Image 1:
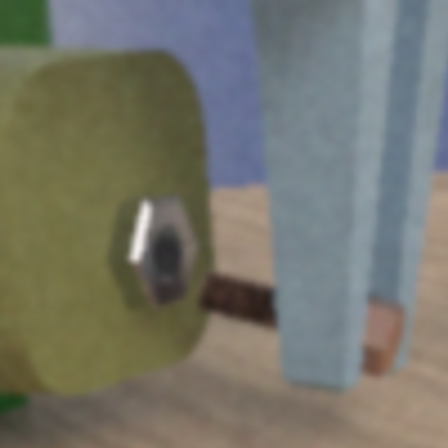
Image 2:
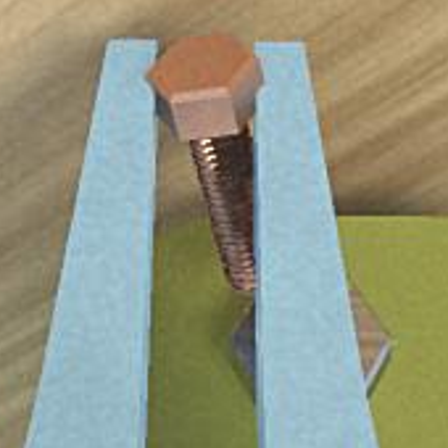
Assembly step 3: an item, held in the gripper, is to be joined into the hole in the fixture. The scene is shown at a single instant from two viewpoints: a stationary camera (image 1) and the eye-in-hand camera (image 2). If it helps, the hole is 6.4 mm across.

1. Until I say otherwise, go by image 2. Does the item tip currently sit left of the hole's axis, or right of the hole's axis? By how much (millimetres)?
4.9 mm left

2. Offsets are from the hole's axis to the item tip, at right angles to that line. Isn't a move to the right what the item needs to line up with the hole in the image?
Yes

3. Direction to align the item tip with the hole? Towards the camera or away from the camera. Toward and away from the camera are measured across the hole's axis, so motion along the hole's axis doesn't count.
Towards

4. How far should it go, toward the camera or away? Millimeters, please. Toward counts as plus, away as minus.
+4.2 mm

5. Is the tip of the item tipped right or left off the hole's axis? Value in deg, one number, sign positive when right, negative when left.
13.6

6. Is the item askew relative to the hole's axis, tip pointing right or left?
Right

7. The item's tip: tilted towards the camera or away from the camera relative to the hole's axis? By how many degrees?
14.6° towards
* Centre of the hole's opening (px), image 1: x=167, y=252
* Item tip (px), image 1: x=205, y=289
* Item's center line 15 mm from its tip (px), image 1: x=333, y=324
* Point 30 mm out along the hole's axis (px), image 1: x=414, y=259
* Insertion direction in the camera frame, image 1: [-0.94, -0.07, 0.33]
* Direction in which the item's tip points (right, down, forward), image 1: [-0.96, -0.27, 0.05]
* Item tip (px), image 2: x=255, y=274
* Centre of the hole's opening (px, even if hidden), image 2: x=310, y=337
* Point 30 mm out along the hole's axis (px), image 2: x=333, y=122
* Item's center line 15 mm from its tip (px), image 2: x=219, y=134
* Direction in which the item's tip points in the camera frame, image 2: [0.20, 0.86, 0.47]
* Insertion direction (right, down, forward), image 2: [-0.01, 0.71, 0.70]
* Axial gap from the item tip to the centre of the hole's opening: 1.7 mm
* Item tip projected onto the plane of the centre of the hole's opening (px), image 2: x=254, y=285
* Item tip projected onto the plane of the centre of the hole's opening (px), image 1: x=191, y=288
